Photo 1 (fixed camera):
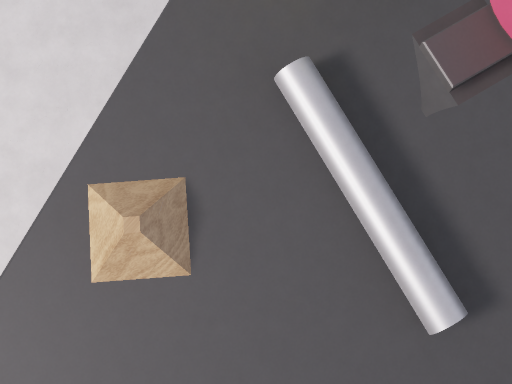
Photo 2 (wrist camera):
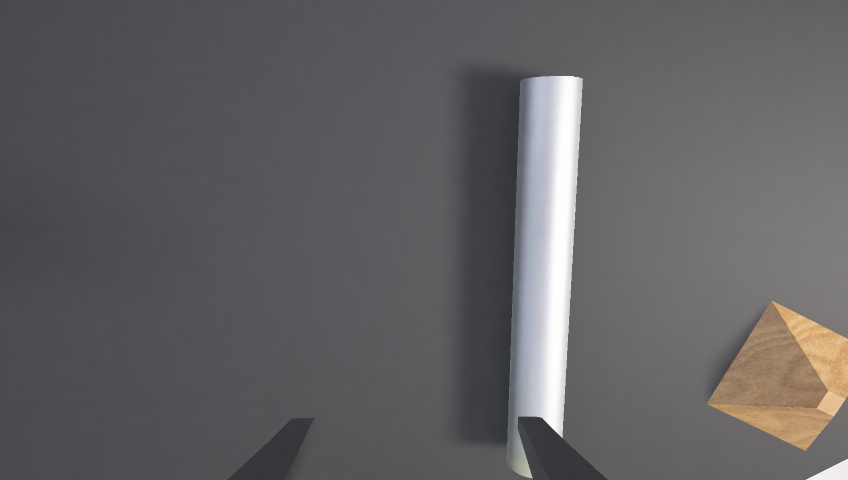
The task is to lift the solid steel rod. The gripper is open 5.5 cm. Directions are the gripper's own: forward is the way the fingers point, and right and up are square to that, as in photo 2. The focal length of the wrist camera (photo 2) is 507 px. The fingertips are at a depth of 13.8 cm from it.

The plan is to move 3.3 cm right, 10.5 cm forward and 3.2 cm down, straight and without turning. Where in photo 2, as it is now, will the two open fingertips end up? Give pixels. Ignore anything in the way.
(428, 367) and (541, 366)

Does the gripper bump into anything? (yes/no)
yes
